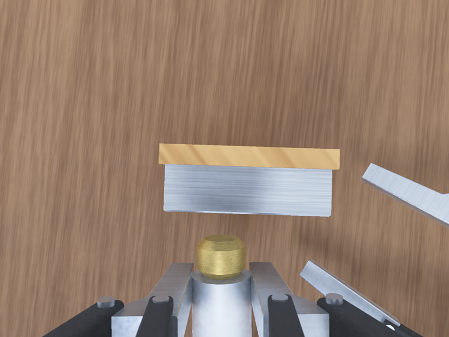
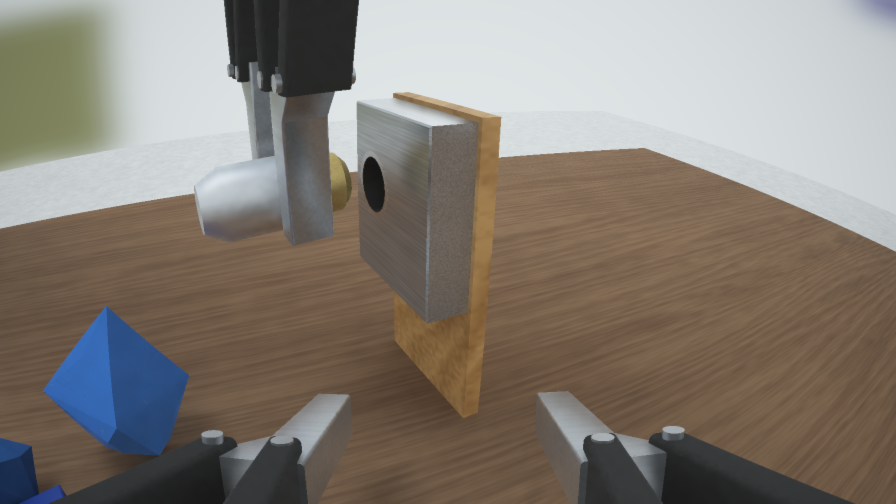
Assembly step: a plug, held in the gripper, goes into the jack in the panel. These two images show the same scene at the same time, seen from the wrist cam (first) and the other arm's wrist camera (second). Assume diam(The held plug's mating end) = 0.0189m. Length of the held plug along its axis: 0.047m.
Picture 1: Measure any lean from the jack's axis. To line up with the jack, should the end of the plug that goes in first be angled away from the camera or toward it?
away
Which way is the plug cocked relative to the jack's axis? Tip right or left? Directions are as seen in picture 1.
Left
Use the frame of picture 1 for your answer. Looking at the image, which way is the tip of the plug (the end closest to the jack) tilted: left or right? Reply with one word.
left
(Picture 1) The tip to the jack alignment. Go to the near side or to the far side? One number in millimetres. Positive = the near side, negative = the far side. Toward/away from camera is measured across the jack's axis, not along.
-4.4
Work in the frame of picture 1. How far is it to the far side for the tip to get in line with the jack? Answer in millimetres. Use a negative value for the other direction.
4.4
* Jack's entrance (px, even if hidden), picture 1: [213, 206]
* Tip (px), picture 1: [220, 237]
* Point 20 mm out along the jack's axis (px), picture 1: [211, 256]
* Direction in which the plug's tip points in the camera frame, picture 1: [-0.01, -1.00, 0.00]
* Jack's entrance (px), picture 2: [373, 184]
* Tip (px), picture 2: [343, 179]
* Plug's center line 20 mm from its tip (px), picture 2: [284, 191]
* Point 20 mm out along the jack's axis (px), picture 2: [317, 193]
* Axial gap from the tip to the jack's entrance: 11.9 mm
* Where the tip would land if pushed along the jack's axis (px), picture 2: [377, 174]
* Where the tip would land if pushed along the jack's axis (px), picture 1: [221, 207]
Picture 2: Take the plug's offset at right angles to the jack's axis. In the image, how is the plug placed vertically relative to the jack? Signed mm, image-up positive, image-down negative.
+3.0 mm
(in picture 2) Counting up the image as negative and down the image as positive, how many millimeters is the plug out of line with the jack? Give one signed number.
-3.0 mm
